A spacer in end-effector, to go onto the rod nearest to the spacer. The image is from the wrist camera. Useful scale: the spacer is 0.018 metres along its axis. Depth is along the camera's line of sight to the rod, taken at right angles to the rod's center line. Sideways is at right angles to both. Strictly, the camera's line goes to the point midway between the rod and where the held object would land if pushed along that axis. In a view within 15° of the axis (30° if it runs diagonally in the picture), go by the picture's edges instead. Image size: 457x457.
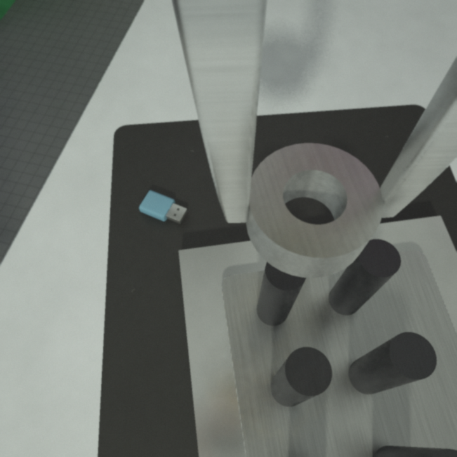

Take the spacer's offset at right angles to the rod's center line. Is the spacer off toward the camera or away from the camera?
toward the camera
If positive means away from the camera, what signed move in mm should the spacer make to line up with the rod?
+1.2 mm
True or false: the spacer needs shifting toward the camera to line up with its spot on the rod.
False
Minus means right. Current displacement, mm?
-1.0 mm
